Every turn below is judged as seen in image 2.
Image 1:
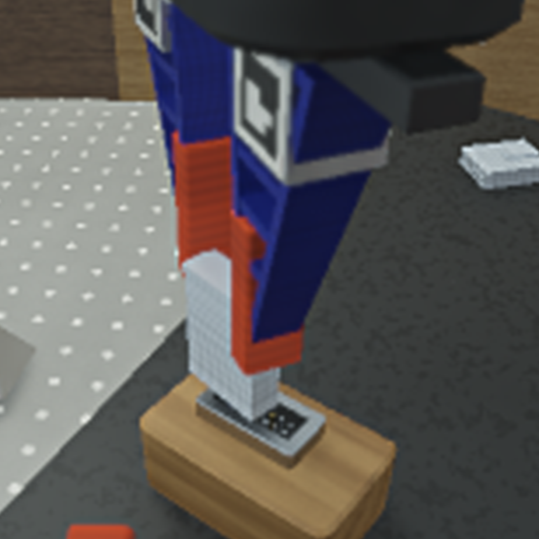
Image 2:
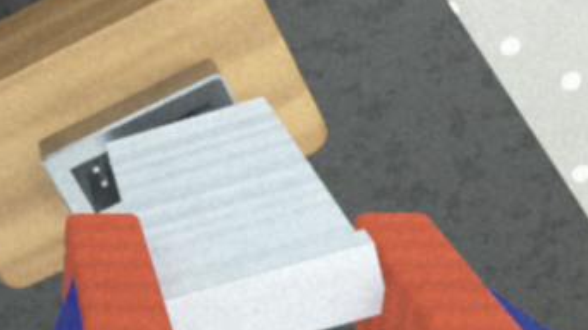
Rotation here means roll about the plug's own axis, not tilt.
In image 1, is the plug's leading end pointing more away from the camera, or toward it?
away
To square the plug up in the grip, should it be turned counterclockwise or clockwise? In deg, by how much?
19° clockwise
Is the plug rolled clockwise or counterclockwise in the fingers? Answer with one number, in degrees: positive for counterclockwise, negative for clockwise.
19
